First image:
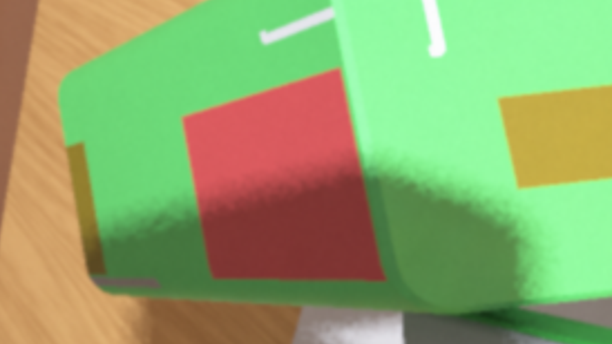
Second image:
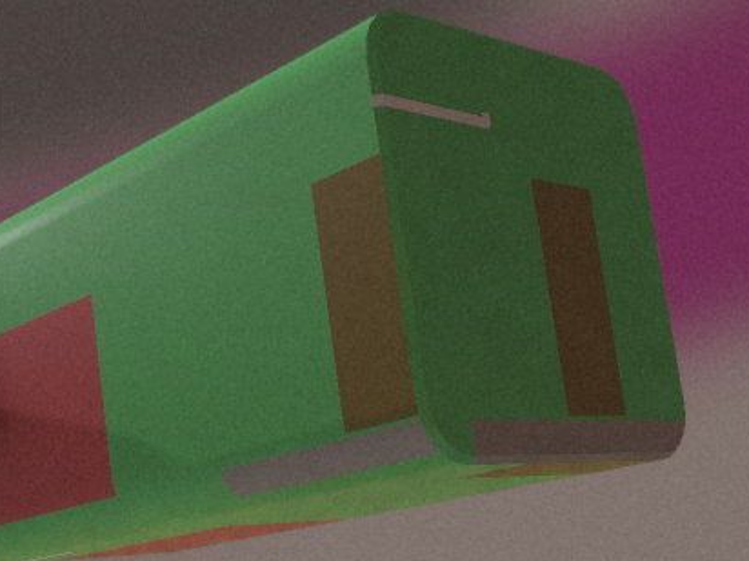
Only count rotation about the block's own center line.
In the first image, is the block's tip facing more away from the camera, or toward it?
Away
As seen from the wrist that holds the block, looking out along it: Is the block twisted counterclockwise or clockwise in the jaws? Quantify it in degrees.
6 degrees counterclockwise
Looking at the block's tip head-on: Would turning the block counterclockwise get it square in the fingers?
Yes
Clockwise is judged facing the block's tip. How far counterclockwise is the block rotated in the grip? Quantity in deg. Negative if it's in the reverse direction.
-6
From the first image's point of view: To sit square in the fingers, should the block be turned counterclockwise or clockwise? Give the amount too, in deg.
6 degrees clockwise
